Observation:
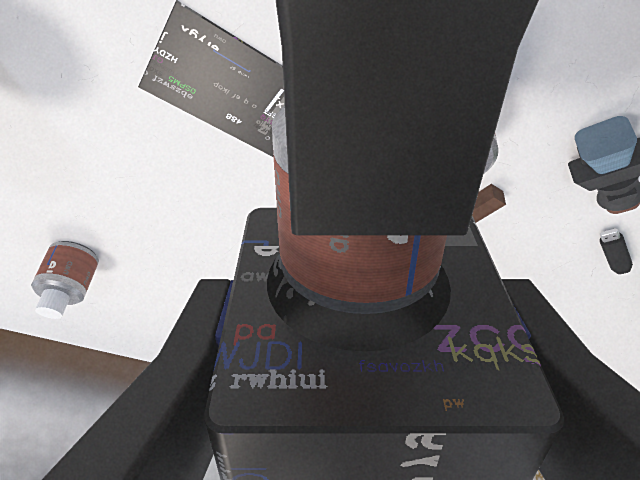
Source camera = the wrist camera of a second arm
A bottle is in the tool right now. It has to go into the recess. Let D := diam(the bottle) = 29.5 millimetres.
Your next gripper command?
It's lined up and straight, so guide it straight in.
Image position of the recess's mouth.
(357, 279)
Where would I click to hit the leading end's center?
(358, 264)
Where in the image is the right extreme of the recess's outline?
(450, 285)
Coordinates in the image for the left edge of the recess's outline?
(268, 272)
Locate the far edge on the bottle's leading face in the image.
(361, 226)
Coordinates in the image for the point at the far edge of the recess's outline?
(361, 226)
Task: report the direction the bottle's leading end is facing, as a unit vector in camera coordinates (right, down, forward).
[0.00, 0.80, 0.60]
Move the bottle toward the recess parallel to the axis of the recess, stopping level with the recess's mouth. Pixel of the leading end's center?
(357, 279)
